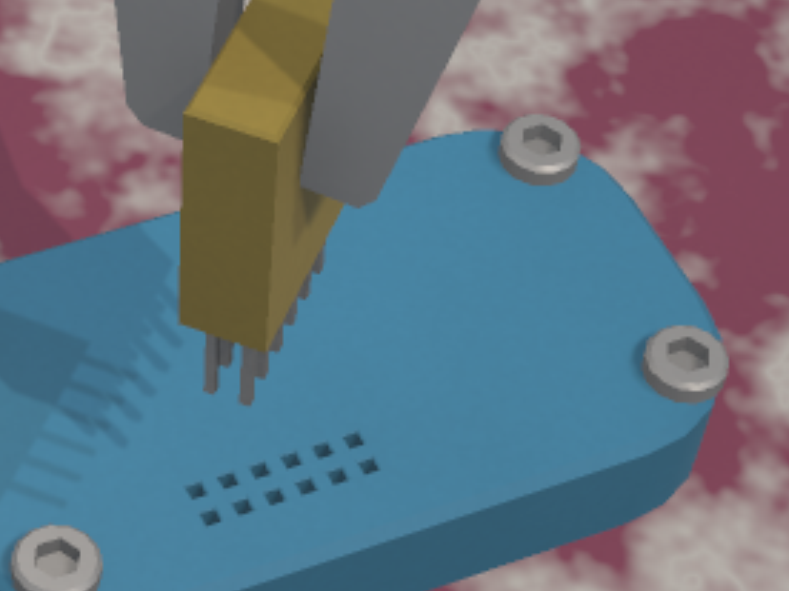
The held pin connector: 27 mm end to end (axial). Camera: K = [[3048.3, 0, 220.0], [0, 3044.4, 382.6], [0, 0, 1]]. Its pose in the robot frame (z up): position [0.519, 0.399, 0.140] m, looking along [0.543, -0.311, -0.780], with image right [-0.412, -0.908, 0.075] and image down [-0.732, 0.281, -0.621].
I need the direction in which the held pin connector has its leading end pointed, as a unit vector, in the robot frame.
[-0.03, -0.04, -1.00]
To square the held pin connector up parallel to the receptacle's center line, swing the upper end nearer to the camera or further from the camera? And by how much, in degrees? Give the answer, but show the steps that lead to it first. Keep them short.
If it were straight, the held pin connector would be seen about 40° from end-on
It's seen about 40° from end-on
Its upper end leans 40 - 40 = 0°
=> 0°
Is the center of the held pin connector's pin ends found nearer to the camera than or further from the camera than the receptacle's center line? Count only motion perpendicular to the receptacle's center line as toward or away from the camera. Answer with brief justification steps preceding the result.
Leading end at [264, 328], receptacle at [283, 477]
Gap along the axis ≈ 18.6 mm
Pushed straight in, it lands at [242, 491]
Its miss has a component of 19.3 px nearer to the camera
Scale that way ≈ 11.03 px/mm
Offset = 19.3 / 11.03 = 1.7 mm
=> Nearer
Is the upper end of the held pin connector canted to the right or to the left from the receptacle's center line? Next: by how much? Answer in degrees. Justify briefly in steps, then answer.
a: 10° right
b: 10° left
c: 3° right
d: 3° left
Leading end at [264, 328]
20 mm back along its center line: [276, 122]
If it were straight, that would be at [292, 124]
The difference has a component of 15.6 px to the left
At about 16.04 px/mm, that's 15.6 / 16.04 = 1.0 mm
Its upper end leans asin(1.0 / 20) = 3° that way, so its leading end points to the right
=> d
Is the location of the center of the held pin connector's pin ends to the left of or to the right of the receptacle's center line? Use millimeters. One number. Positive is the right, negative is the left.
-2.8
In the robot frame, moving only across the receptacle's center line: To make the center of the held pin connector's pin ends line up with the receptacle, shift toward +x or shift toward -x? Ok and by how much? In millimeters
0.0 mm
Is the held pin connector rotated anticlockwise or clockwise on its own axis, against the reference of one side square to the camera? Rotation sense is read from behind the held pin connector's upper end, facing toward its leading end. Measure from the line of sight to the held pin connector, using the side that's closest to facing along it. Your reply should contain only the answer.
Clockwise
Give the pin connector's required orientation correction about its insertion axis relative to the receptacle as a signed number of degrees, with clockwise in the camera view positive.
43°
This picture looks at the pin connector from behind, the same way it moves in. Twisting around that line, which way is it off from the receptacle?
Counterclockwise.
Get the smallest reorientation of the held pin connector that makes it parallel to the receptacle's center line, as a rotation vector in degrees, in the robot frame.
[2, -2, 0]
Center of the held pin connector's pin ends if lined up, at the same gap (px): [307, 314]
